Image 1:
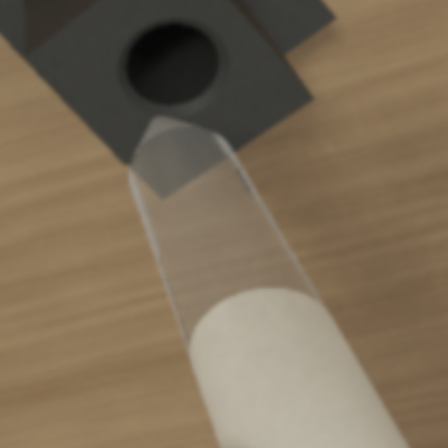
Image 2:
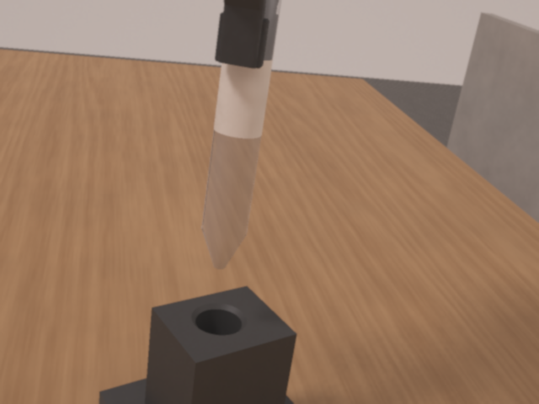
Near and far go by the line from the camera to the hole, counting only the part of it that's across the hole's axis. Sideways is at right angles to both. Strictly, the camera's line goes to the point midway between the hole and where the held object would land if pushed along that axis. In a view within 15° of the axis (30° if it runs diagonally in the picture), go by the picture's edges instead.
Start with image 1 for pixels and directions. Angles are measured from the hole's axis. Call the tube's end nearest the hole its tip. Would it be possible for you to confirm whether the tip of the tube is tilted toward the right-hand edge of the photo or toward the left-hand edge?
It is tilted toward the left-hand edge.

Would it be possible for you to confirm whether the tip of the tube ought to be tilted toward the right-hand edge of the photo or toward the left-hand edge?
It ought to be tilted toward the right-hand edge.

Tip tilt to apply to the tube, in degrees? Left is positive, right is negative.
-4°

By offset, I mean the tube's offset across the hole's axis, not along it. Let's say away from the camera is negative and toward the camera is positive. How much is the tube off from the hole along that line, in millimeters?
+3.8 mm

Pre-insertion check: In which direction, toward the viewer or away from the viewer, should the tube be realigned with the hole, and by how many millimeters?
Away from the viewer, 3.8 mm

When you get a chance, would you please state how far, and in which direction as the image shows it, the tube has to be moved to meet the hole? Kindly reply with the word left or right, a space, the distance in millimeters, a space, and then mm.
right 5.9 mm

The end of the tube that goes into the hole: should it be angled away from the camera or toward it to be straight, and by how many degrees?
Away from the camera, 2°

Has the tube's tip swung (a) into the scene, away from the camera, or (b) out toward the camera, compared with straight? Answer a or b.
b
